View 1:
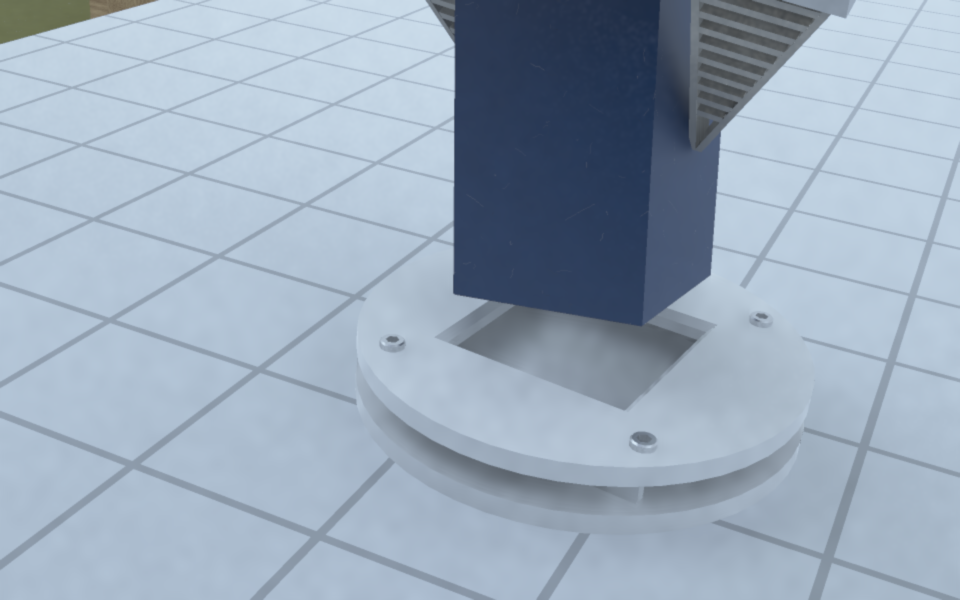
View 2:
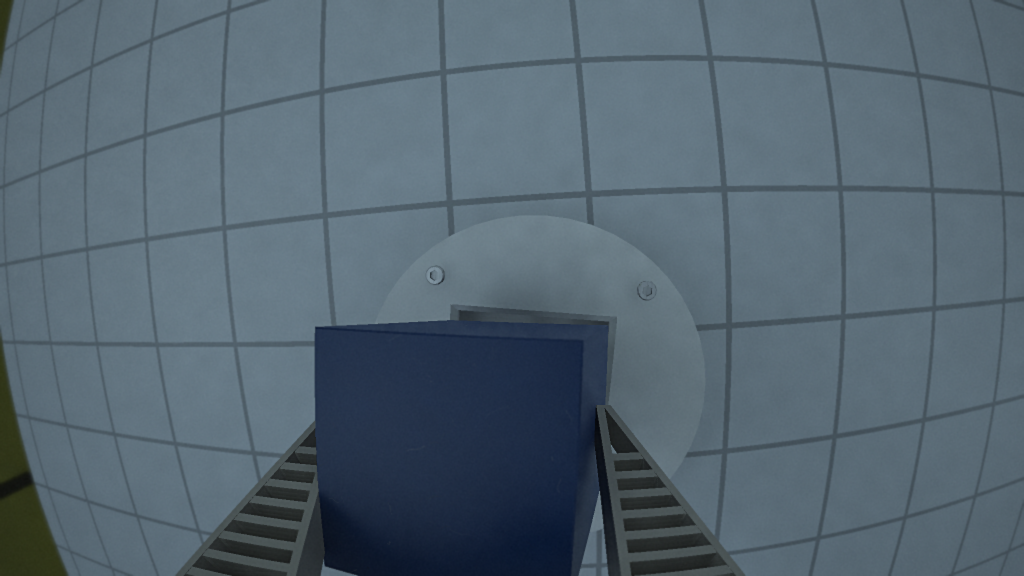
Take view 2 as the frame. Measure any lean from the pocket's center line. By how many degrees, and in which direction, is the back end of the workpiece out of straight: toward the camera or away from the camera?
6°, toward the camera
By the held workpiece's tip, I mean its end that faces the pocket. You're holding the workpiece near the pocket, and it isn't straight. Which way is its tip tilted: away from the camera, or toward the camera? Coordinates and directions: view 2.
away
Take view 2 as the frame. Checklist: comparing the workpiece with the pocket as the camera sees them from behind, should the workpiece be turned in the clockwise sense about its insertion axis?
Yes
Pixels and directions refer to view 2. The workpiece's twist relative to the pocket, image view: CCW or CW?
CCW
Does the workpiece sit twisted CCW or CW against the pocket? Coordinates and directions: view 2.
It sits twisted 3° CCW.
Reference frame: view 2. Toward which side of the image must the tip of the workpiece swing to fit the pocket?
Left
